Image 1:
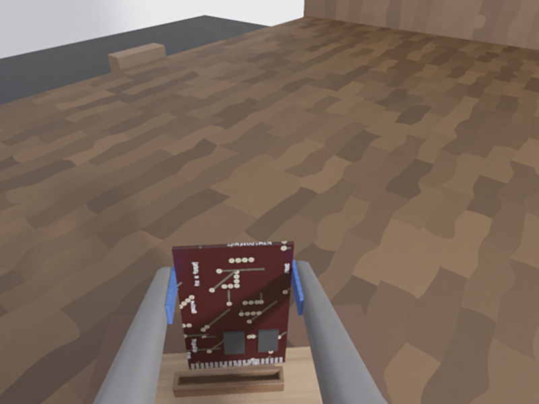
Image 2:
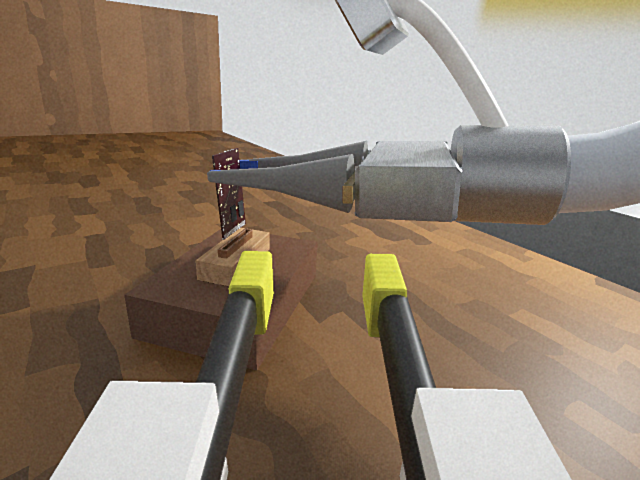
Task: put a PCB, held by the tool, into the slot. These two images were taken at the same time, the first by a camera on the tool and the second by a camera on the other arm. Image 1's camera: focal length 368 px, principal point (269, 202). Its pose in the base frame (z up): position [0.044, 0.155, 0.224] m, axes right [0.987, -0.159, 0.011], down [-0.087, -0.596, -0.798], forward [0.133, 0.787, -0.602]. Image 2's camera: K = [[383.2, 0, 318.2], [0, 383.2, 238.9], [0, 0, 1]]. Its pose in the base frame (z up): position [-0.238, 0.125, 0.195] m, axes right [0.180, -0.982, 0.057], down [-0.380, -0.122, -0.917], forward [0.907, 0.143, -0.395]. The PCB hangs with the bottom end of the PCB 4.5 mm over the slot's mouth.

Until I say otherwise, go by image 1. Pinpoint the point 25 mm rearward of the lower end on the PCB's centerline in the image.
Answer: (236, 326)
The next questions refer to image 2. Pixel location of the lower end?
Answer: (234, 231)
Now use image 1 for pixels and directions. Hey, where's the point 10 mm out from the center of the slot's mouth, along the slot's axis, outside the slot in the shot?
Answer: (227, 365)
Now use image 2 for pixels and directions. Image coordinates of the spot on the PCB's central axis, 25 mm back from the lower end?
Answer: (231, 202)
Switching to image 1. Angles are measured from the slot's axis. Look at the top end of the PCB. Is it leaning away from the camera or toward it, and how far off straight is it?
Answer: Away from the camera, 5 degrees
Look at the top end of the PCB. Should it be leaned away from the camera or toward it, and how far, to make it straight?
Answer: Toward the camera, 5 degrees
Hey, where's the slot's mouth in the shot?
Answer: (228, 377)
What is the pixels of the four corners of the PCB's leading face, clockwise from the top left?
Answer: (189, 366), (284, 359), (284, 362), (189, 369)
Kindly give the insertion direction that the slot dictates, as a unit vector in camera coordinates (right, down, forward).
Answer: [-0.01, 0.80, 0.60]
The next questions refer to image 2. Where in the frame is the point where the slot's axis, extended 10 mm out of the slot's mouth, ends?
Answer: (235, 227)
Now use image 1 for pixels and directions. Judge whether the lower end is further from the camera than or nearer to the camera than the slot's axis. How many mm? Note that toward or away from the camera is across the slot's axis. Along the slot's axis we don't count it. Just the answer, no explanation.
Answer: further, 2.7 mm
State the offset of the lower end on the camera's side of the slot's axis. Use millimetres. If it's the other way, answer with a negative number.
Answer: -2.7
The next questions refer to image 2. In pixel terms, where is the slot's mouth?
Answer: (236, 238)
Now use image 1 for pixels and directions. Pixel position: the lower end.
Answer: (237, 364)
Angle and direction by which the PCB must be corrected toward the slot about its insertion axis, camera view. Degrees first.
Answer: 2° clockwise
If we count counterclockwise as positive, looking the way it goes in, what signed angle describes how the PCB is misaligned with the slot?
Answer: 2°
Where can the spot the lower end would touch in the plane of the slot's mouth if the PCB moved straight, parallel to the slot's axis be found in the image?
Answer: (238, 370)
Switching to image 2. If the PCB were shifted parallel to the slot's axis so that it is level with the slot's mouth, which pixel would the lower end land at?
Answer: (235, 236)
